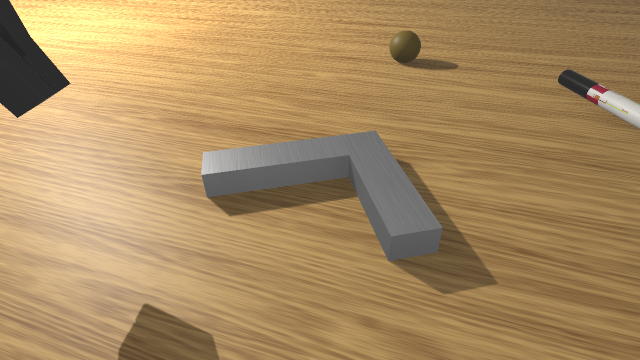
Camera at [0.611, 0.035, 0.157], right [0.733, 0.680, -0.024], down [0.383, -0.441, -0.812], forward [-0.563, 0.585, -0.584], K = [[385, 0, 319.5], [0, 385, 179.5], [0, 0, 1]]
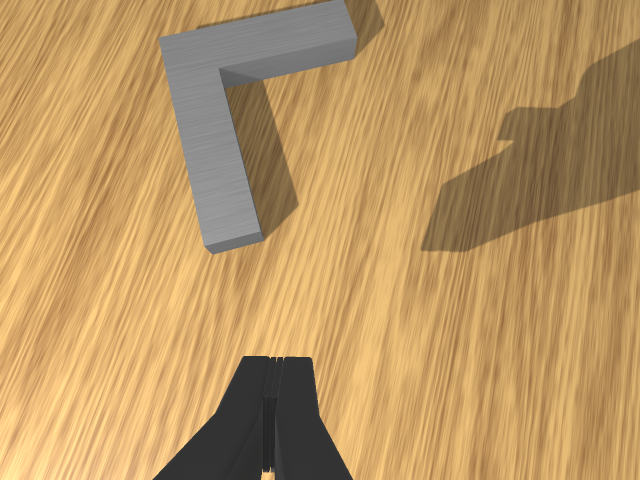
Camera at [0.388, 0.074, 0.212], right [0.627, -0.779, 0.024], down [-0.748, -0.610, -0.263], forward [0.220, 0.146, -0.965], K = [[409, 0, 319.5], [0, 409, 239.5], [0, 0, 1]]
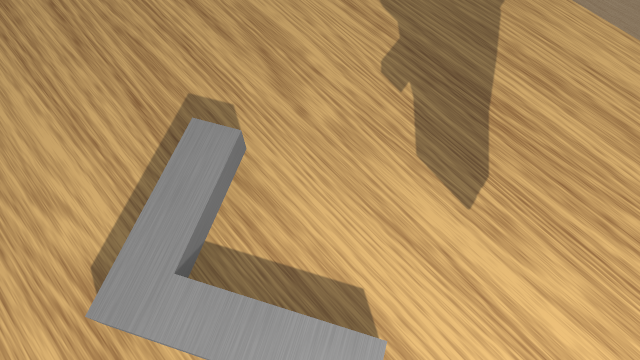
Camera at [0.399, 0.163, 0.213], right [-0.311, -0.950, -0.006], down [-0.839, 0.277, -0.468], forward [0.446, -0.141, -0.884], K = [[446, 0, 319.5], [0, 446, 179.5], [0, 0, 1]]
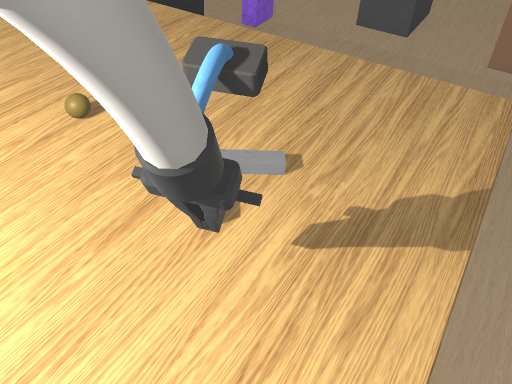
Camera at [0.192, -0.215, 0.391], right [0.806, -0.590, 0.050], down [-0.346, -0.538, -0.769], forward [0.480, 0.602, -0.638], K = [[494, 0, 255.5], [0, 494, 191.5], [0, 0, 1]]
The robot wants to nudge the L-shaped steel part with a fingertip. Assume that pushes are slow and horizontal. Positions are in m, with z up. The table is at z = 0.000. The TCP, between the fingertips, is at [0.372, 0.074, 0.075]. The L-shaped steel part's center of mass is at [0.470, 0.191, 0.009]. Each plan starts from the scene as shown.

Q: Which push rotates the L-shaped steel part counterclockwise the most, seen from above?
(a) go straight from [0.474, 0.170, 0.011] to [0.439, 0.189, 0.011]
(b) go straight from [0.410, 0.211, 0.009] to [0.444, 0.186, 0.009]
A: (b)

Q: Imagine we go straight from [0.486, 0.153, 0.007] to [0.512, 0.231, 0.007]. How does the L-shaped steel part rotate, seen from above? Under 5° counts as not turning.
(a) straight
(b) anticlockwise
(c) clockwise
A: b
